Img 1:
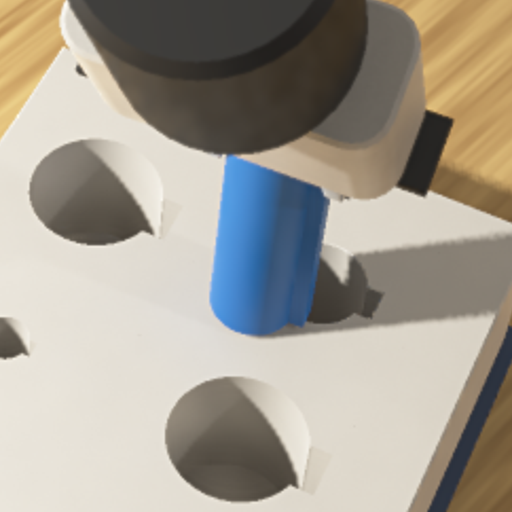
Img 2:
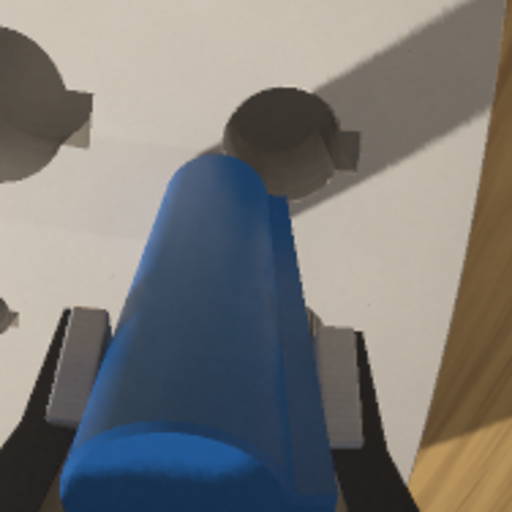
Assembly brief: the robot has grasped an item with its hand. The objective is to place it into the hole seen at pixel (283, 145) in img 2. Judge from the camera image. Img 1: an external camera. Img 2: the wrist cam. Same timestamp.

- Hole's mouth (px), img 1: (318, 282)
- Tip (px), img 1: (252, 300)
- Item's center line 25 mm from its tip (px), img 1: (259, 252)
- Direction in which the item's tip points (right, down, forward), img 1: [-0.05, 0.65, 0.76]
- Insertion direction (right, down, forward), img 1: [-0.05, 0.65, 0.76]
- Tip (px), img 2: (216, 202)
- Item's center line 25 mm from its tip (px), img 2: (211, 239)
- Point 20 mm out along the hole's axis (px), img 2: (287, 167)
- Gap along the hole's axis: 1.4 mm
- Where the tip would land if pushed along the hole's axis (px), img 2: (216, 201)
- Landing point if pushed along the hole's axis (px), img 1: (252, 303)
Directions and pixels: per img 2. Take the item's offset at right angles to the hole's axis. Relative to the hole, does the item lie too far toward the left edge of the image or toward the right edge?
It lies too far toward the left edge.
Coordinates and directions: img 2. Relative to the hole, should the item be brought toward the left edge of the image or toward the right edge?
It should be brought toward the right edge.
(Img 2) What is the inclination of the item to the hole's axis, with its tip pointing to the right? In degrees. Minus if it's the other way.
0
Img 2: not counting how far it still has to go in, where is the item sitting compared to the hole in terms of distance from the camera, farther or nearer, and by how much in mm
farther, 14.6 mm
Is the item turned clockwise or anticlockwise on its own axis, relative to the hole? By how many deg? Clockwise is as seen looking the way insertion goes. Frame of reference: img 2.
2° anticlockwise
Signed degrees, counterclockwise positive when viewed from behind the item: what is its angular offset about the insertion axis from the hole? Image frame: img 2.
+2
